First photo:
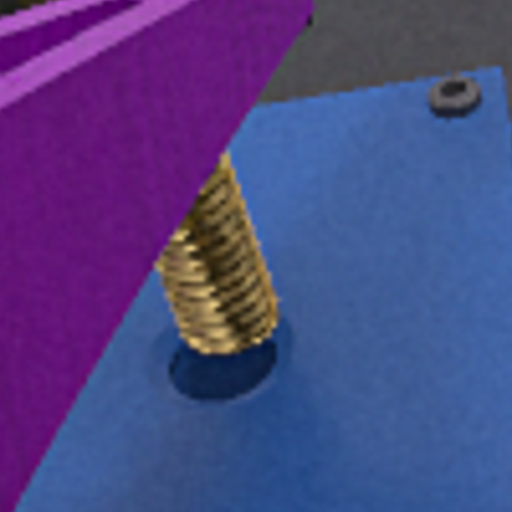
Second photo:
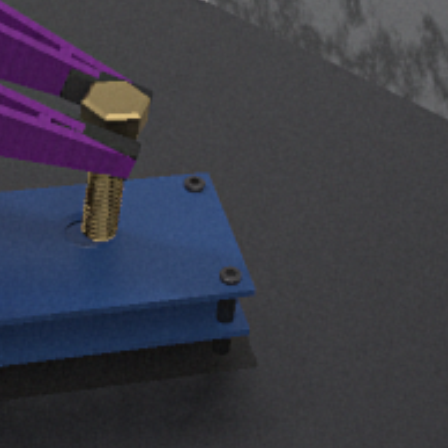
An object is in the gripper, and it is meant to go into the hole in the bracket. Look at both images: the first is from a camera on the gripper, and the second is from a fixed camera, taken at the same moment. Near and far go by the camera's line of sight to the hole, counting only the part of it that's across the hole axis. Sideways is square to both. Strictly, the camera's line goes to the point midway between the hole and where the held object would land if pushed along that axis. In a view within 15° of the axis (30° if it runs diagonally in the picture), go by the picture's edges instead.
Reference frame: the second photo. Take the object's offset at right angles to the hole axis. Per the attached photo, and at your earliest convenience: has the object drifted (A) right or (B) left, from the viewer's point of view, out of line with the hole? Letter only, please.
A

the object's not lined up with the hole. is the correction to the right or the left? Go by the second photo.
to the left

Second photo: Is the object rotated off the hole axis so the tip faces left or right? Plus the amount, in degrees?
Left, 2°
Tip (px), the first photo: (232, 323)
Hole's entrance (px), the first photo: (219, 353)
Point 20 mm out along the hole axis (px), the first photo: (151, 181)
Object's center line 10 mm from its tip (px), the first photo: (201, 238)
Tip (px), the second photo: (98, 230)
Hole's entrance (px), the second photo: (85, 229)
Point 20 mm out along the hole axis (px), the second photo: (89, 171)
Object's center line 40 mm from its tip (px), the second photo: (114, 111)
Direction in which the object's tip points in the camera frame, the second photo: [-0.16, 0.82, 0.55]
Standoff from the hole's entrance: 0.3 mm
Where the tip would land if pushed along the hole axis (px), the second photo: (98, 231)
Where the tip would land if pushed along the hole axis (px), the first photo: (233, 326)

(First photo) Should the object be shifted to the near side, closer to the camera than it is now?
Yes

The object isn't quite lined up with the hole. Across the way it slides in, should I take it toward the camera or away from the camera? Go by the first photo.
toward
